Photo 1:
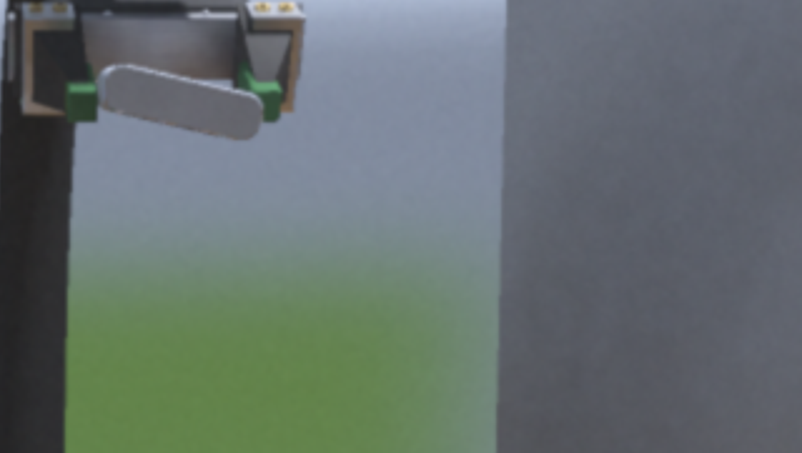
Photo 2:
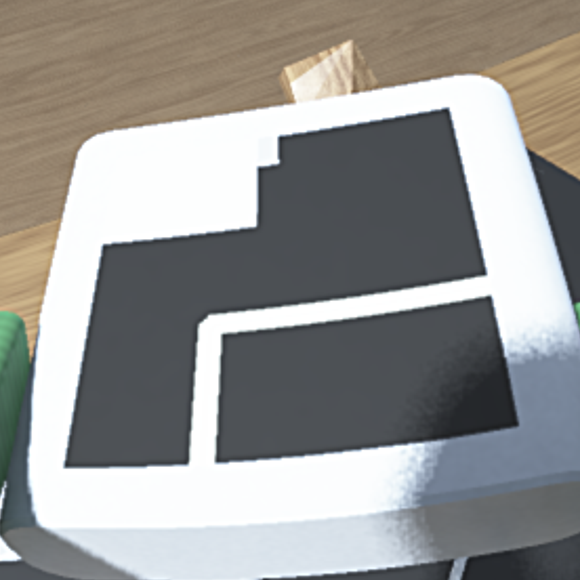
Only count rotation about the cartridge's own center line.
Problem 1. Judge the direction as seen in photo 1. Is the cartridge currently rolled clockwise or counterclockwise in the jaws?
clockwise
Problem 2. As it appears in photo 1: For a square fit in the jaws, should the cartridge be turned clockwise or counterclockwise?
counterclockwise
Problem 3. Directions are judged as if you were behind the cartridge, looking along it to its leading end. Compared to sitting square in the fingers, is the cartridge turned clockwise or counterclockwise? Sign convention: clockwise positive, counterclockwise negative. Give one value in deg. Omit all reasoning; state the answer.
-13
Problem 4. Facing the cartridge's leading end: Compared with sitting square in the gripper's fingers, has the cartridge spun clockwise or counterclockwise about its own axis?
clockwise
